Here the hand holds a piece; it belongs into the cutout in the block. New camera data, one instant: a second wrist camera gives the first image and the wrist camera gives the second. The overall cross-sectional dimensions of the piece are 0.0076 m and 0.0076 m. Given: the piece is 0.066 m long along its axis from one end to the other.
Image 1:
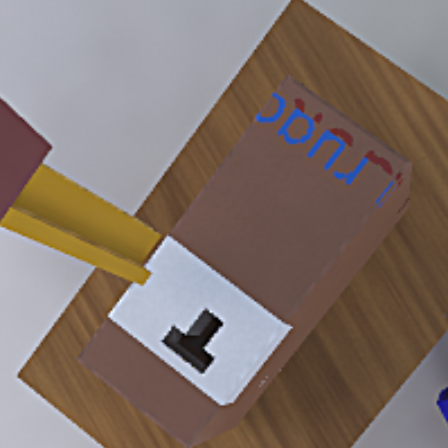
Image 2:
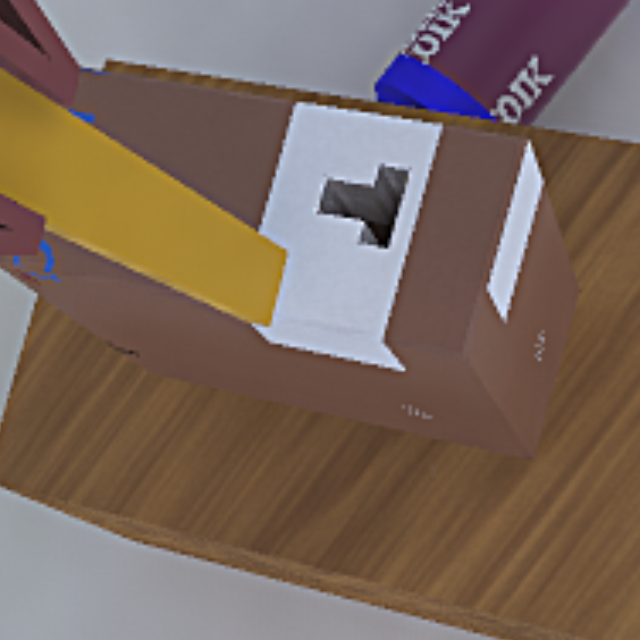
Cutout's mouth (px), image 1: (197, 336)
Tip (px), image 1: (140, 251)
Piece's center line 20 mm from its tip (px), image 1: (94, 227)
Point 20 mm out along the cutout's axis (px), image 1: (174, 334)
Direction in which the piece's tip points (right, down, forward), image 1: [0.36, 0.02, 0.93]
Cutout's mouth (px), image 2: (359, 201)
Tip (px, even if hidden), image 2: (244, 282)
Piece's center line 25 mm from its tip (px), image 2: (157, 236)
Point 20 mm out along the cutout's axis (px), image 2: (314, 133)
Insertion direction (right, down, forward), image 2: [0.33, 0.14, 0.93]
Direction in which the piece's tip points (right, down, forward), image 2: [0.36, 0.02, 0.93]
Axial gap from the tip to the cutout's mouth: 11.2 mm
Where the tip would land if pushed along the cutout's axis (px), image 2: (273, 312)
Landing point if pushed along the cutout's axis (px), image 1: (155, 257)
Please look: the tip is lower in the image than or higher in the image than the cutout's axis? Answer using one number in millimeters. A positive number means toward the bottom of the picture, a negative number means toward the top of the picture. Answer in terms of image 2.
11.0
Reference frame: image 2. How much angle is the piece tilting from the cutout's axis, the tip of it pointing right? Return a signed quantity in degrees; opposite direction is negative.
2
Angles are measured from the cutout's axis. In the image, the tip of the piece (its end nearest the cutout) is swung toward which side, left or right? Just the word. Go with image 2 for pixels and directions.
right
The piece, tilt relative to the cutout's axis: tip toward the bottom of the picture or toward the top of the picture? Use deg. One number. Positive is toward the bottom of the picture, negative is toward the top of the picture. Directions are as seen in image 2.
-7
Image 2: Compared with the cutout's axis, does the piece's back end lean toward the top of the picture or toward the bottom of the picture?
Down
